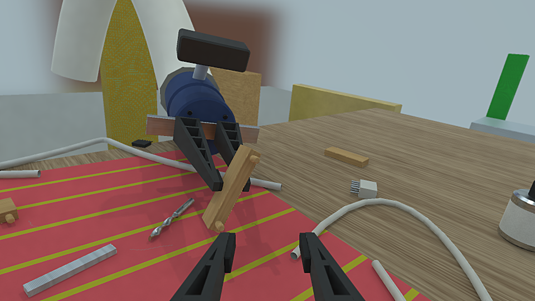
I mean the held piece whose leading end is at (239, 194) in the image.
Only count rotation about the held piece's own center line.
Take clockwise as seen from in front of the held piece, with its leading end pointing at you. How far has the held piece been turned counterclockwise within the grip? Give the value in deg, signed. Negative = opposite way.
-23
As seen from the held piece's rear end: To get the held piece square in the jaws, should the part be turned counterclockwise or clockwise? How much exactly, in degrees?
Clockwise, 23°
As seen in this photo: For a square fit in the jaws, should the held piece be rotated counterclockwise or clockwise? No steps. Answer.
Counterclockwise
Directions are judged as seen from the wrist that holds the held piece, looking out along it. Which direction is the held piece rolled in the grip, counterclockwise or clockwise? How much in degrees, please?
Counterclockwise, 23°
